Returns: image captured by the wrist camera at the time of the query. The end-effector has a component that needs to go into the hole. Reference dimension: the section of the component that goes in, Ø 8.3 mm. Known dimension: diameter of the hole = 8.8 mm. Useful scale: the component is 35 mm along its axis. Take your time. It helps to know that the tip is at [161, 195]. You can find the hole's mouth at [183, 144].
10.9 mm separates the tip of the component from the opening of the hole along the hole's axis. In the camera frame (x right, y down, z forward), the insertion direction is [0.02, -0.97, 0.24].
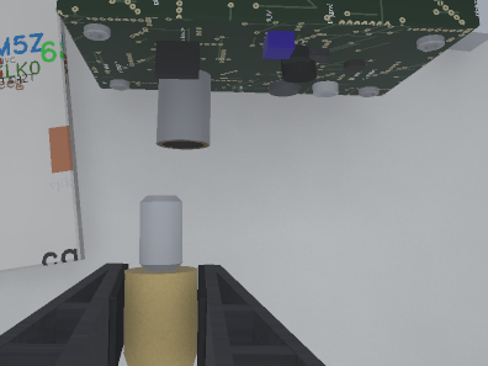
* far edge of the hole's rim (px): [182, 148]
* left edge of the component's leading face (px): [146, 195]
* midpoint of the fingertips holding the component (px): [162, 297]
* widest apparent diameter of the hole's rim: 42 px
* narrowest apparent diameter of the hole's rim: 8 px
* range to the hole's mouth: 10.1 cm
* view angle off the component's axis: 88 degrees
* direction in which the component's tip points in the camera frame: [-0.02, -0.98, 0.19]
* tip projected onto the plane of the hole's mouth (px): [163, 141]
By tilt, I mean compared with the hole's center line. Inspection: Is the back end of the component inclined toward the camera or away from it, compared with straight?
The back end is inclined 3° away from the camera.
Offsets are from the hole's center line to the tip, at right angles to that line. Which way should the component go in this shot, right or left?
It should go right.
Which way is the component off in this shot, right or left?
It's off to the left.
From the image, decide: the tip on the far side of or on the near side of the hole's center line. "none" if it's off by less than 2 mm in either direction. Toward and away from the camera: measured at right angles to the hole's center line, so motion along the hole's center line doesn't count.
near side
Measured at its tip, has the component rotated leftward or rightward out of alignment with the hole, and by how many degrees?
Leftward, 2°
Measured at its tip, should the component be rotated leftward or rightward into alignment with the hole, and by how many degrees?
Rightward, 2°
